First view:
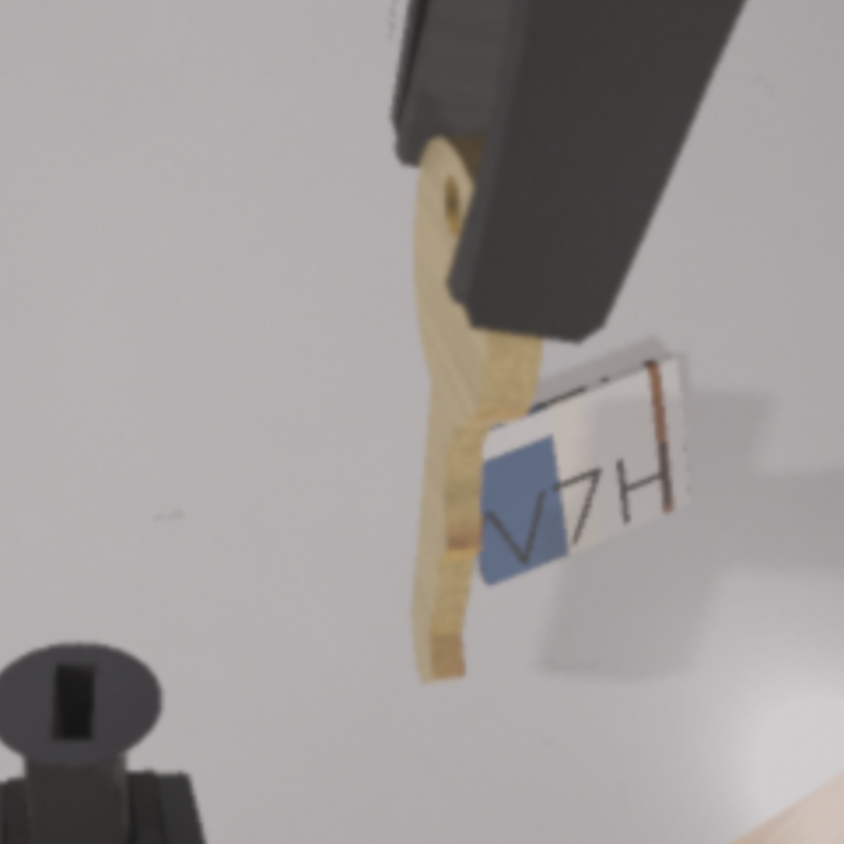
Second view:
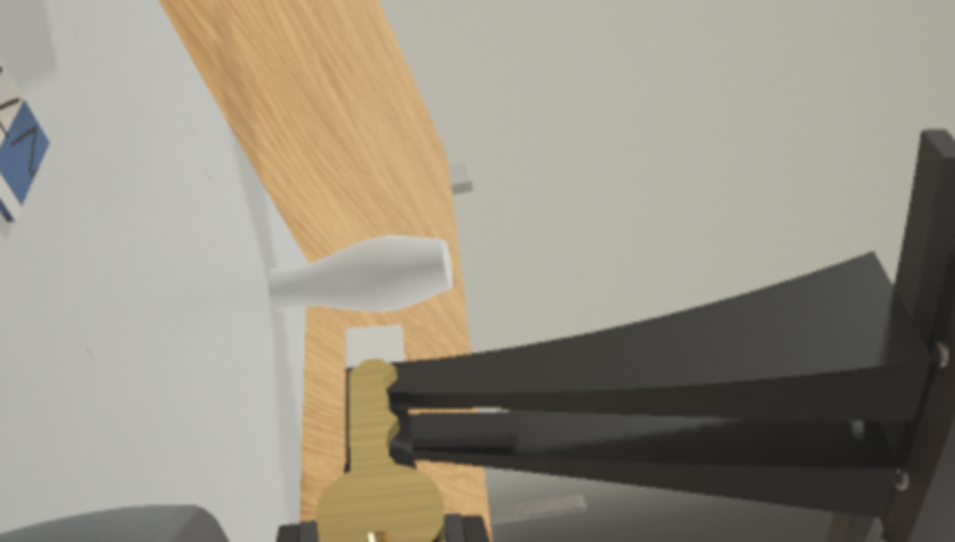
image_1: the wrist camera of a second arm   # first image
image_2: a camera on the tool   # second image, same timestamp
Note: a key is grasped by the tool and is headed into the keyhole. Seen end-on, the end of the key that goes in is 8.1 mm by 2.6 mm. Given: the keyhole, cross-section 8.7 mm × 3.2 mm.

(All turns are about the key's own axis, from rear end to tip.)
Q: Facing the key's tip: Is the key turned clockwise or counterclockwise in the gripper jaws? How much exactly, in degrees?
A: 5° clockwise
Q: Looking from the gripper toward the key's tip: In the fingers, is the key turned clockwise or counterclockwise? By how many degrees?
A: 5° counterclockwise
